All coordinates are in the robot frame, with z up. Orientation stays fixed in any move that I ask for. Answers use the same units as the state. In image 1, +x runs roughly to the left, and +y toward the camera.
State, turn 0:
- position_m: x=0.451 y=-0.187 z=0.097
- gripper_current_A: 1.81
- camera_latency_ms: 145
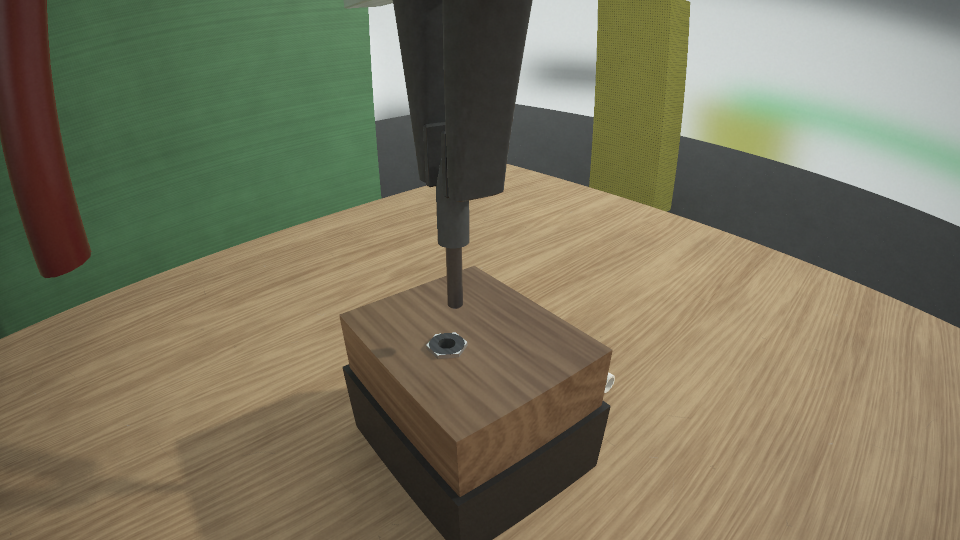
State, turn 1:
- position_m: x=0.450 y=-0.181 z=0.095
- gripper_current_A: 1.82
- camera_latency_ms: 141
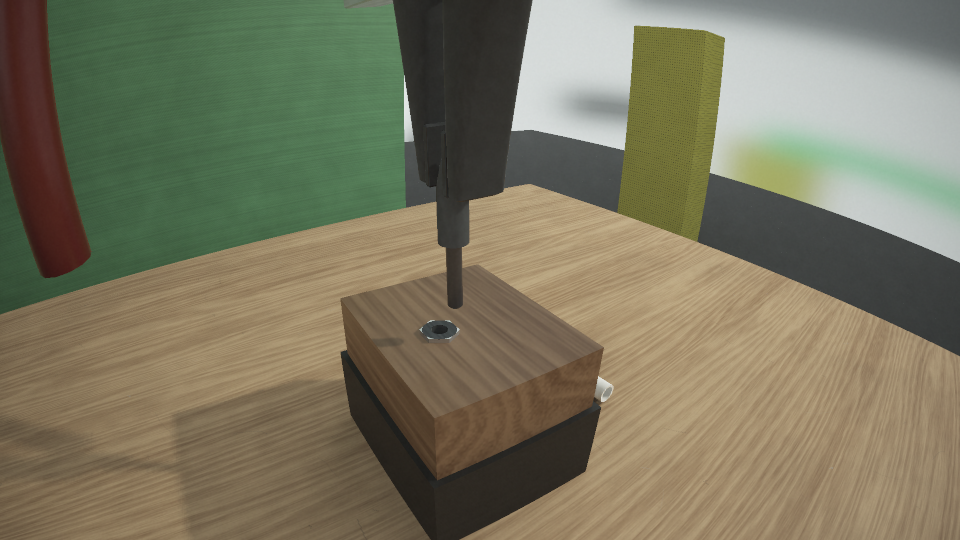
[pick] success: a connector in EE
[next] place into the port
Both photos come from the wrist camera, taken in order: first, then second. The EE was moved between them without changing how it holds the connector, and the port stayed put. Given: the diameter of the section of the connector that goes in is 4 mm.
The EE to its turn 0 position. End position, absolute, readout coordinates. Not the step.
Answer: x=0.451 y=-0.187 z=0.097

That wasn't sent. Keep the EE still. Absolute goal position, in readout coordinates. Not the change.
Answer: x=0.450 y=-0.181 z=0.095
